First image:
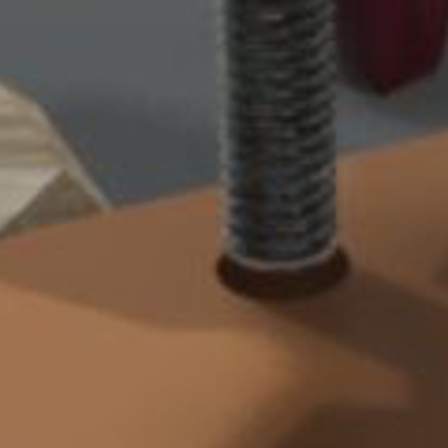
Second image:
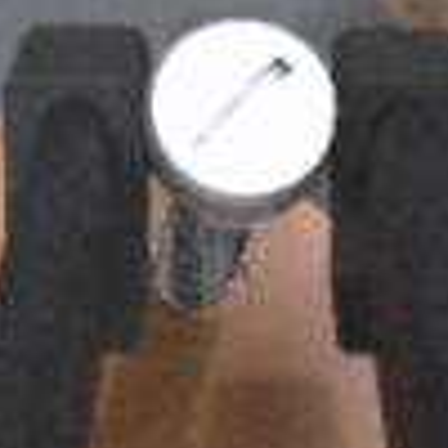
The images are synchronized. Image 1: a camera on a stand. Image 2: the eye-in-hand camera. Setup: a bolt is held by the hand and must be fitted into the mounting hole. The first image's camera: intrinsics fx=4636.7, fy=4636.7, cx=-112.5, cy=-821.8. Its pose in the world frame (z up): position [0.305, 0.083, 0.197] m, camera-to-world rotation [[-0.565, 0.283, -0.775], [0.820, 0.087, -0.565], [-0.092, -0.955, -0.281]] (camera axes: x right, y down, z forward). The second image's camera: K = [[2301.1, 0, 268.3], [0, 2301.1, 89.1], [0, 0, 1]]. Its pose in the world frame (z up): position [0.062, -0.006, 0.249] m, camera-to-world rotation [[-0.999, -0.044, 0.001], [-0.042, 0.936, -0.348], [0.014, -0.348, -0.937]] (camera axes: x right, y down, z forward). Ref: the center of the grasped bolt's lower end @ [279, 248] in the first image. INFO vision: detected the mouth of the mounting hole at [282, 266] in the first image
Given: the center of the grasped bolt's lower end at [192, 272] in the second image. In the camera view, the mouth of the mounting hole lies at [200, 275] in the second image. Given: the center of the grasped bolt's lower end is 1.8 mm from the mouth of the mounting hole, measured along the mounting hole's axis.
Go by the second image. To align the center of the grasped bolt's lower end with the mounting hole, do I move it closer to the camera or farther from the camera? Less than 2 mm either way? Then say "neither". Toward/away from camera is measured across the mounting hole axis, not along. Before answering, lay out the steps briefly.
The second image: tip at [192, 272], mounting hole at [200, 275]
The first image: tip at [279, 248], mounting hole at [282, 266]
Let g be the gap along the axis, d the offset away from the second image's camera, and s the offset to the right in the second image
s ≈ -0.7 mm
In the second image it looks 0.3 mm out along the axis: 0.27 g + 0.96 d + 0.01 s = 0.3
In the first image it looks 1.2 mm out along the axis: 0.87 g + 0.22 d + 0.45 s = 1.2
Solving: g = 1.8 mm, d = -0.2 mm
Final answer: neither

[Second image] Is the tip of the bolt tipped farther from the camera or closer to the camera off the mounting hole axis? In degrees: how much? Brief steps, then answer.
Tip at [192, 272]
30 mm back along its center line: [223, 174]
If it were straight, that would be at [186, 172]
The difference has a component of 3.4 px closer to the camera
At about 11.52 px/mm, that's 3.4 / 11.52 = 0.3 mm
Its top leans asin(0.3 / 30) = 1° that way, so its tip points farther from the camera
Final answer: farther, 1°
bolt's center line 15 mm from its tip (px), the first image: [275, 37]
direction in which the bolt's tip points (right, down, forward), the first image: [0.04, 0.98, 0.20]
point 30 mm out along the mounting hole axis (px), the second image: [195, 176]
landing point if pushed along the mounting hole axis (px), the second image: [193, 277]
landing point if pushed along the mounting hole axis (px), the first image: [281, 272]
